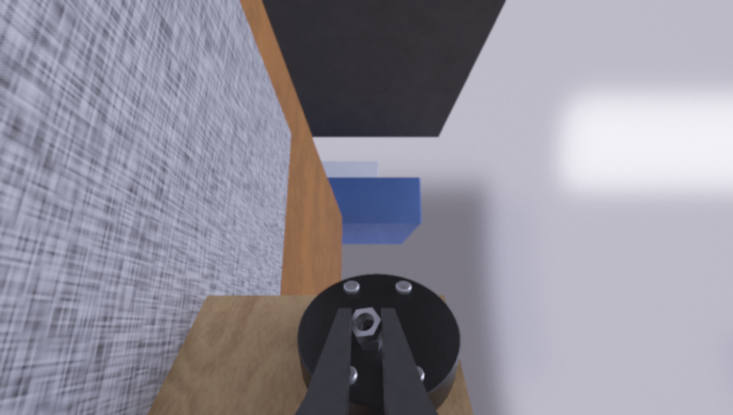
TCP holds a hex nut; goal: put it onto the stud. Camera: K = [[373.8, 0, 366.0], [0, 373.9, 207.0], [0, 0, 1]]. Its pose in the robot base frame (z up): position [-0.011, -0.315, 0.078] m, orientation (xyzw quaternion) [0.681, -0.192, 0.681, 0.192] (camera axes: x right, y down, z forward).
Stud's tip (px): (371, 318)
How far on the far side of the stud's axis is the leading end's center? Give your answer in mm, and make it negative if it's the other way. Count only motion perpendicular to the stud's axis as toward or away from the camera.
-7
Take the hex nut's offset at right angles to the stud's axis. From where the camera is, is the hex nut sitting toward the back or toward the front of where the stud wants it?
front
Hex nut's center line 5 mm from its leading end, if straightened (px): (368, 318)
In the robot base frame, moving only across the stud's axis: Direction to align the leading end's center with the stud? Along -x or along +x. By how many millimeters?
+x, 7 mm
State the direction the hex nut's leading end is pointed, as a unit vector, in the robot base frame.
[0.26, -0.94, 0.23]
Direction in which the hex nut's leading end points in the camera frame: [0.23, 0.67, 0.71]
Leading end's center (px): (367, 328)
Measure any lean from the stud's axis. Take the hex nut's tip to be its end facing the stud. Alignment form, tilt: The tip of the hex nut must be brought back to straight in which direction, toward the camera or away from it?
The tip must be brought back 15° toward the camera.
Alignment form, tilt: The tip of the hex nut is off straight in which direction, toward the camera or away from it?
The tip is off straight by 15° away from the camera.
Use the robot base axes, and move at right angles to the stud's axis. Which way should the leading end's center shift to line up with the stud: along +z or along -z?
+z
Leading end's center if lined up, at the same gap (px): (371, 313)
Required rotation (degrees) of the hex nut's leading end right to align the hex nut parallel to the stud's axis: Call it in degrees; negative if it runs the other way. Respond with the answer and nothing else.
-13
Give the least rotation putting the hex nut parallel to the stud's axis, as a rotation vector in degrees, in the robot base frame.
[13, 0, -15]
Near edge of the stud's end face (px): (371, 325)
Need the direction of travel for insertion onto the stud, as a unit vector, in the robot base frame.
[0.00, -1.00, 0.00]
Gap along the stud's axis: 3 mm
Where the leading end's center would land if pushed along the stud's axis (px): (367, 333)
